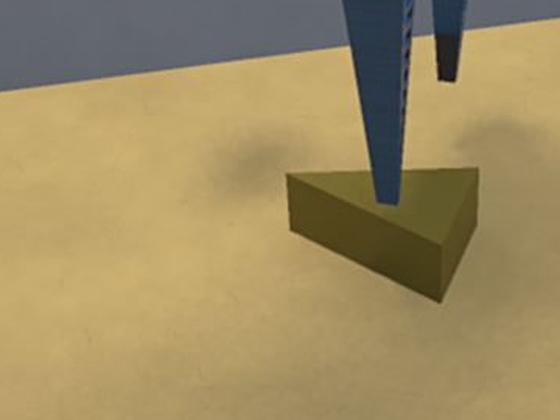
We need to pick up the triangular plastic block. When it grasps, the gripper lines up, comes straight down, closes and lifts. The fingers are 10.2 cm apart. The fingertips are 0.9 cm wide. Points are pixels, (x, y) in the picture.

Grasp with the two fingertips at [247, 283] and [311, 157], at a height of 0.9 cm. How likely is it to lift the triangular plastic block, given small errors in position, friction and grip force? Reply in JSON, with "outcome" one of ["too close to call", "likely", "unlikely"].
{"outcome": "too close to call"}
